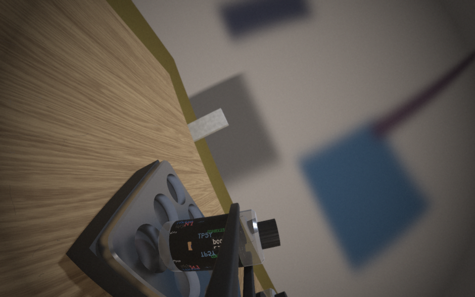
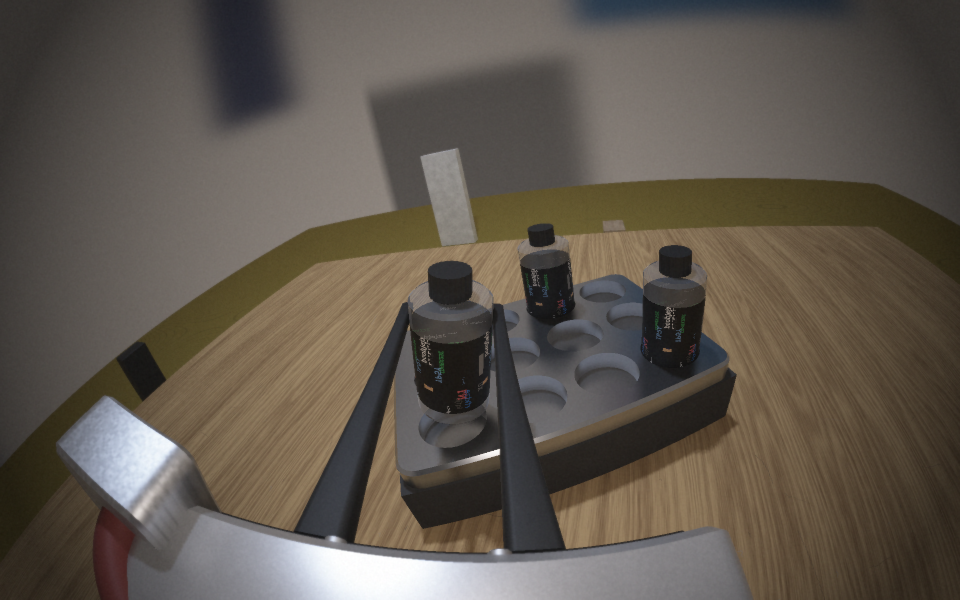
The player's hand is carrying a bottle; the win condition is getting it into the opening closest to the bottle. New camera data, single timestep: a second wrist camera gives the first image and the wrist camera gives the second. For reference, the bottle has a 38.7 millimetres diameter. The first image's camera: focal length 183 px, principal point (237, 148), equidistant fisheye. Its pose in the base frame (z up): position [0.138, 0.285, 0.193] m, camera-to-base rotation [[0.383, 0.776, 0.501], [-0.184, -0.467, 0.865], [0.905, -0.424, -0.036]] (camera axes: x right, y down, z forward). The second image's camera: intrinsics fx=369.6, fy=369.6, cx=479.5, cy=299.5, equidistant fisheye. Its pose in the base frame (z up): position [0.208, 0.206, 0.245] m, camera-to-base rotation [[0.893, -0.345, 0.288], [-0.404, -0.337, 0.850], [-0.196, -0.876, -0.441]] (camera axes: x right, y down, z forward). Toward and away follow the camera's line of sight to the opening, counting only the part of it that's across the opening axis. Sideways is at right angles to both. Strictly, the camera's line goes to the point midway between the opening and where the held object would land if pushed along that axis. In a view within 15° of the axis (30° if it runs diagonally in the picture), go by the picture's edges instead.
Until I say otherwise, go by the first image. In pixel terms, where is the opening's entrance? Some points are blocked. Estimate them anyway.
(153, 248)
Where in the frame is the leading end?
(170, 246)
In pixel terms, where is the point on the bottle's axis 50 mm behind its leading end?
(236, 240)
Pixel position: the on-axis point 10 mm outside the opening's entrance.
(163, 245)
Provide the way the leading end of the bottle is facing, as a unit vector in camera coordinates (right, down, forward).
[-0.97, 0.22, 0.06]
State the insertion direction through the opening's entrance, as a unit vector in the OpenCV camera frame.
[-0.91, 0.42, 0.04]
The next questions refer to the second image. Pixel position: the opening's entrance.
(452, 421)
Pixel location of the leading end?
(453, 400)
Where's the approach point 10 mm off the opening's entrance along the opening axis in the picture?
(447, 408)
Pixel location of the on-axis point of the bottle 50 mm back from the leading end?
(451, 324)
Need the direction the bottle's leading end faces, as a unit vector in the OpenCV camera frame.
[-0.02, 0.87, 0.49]
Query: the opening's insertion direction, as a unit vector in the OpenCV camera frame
[0.20, 0.88, 0.44]
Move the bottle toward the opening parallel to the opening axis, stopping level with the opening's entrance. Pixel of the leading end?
(459, 417)
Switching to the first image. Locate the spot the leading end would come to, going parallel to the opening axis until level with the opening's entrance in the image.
(157, 250)
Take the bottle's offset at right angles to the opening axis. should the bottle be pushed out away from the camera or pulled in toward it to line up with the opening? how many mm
pulled in toward the camera, 4.1 mm
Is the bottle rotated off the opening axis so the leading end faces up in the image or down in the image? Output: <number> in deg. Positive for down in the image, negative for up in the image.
-12
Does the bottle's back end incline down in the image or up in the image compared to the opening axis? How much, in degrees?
Down, 12 degrees
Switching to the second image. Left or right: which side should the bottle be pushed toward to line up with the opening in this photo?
left
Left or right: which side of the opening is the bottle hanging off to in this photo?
right
